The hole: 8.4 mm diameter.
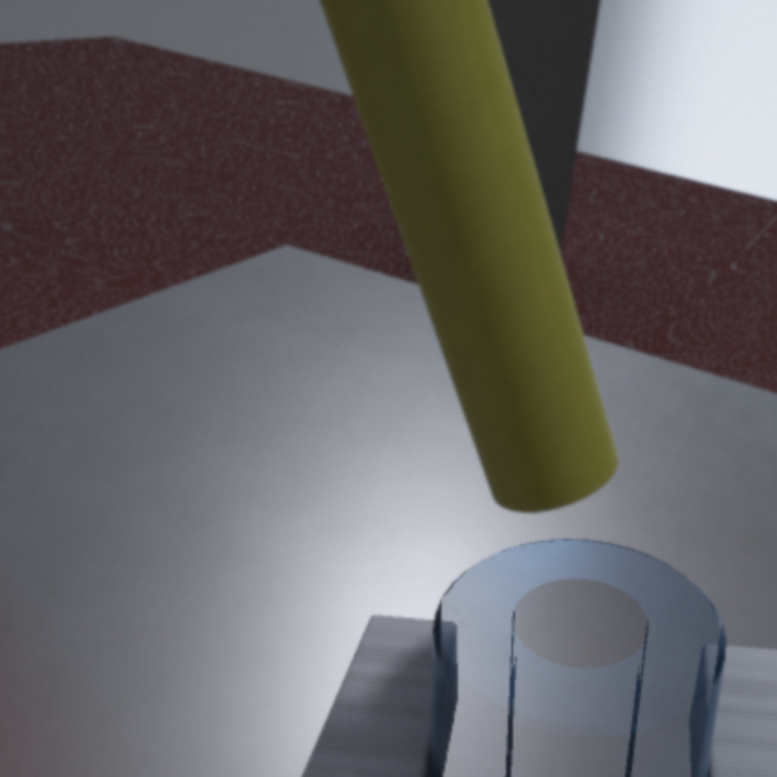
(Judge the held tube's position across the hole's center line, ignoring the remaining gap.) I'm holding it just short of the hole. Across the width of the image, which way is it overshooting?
To the left.
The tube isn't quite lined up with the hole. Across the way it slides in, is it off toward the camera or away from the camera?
toward
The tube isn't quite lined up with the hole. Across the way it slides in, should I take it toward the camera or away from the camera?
away
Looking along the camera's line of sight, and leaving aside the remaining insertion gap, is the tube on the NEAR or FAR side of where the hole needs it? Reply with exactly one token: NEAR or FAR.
NEAR
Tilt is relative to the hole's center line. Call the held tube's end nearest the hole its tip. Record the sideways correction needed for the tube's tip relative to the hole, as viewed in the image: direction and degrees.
Left, 19°
